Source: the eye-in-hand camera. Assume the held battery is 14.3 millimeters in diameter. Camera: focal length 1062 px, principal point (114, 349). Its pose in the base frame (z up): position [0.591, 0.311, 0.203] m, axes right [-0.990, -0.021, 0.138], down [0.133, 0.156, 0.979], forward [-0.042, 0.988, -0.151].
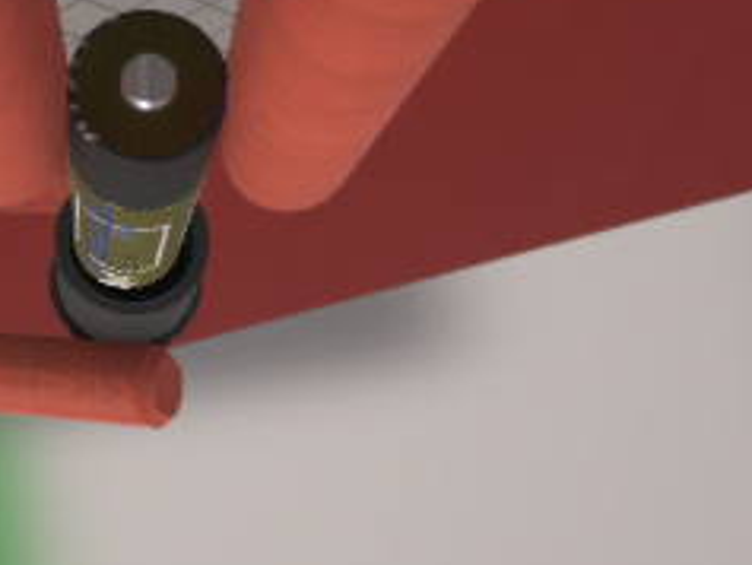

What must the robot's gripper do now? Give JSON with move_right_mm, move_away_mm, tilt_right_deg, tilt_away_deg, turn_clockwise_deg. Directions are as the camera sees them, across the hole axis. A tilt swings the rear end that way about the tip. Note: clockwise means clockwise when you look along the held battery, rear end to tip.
{"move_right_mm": 0.7, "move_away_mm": 0.1, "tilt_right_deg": 0, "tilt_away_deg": 0, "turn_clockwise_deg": 0}
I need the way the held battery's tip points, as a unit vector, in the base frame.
[0.00, 1.00, 0.00]
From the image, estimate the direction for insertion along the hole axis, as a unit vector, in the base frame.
[0.00, 1.00, 0.00]
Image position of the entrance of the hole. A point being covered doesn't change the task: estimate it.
(131, 240)
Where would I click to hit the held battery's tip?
(127, 236)
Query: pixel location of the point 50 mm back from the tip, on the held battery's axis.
(148, 84)
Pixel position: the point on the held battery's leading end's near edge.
(120, 288)
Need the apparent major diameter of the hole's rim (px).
126 px
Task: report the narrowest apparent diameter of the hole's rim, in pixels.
121 px
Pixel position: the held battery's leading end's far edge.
(133, 185)
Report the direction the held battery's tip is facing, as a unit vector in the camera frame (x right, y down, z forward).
[-0.03, 0.16, 0.99]
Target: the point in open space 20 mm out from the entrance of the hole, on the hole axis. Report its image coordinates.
(138, 195)
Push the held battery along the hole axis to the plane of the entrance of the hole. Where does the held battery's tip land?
(126, 240)
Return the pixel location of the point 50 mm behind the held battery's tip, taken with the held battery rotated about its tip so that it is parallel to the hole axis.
(145, 84)
